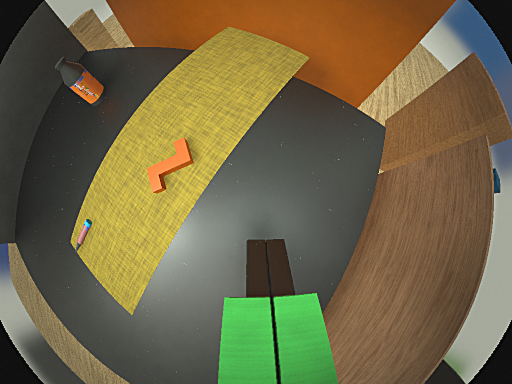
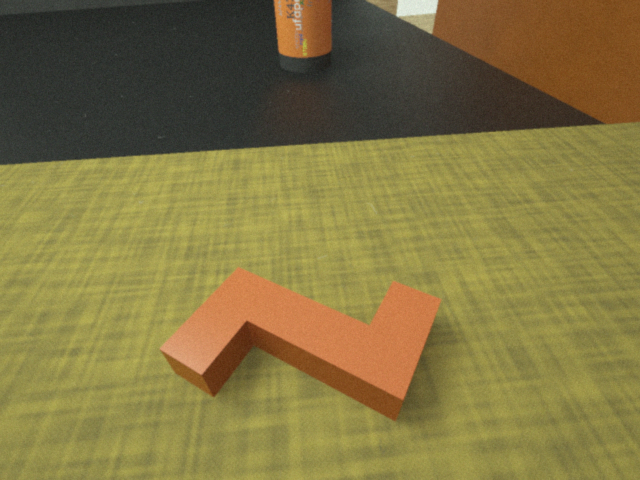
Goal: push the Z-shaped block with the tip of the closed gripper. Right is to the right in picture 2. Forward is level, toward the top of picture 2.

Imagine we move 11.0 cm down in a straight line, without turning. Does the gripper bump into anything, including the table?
No.
